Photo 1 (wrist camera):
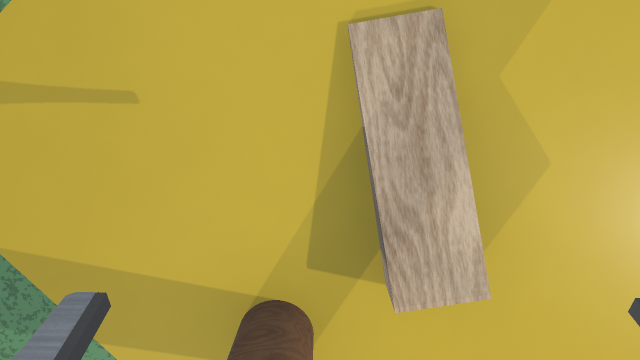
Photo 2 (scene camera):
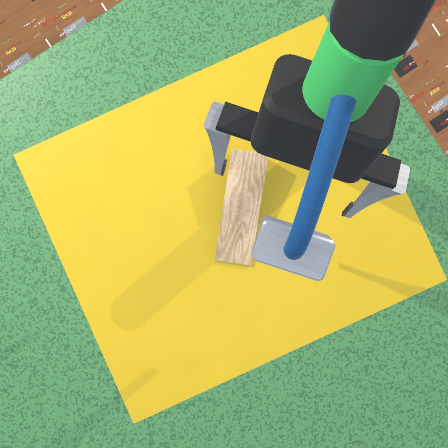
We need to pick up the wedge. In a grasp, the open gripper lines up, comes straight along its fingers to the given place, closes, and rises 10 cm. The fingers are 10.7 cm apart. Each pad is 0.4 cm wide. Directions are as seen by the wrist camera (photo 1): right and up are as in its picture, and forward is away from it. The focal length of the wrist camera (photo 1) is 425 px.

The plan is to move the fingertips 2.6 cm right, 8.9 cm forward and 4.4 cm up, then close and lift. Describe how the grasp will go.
It's held firmly, and lifts cleanly.

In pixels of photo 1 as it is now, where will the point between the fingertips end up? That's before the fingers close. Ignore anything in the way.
(407, 133)

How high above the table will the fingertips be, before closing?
0.5 cm

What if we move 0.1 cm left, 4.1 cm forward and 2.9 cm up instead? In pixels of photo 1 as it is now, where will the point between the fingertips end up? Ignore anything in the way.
(348, 167)

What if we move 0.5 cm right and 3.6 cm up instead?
(395, 127)
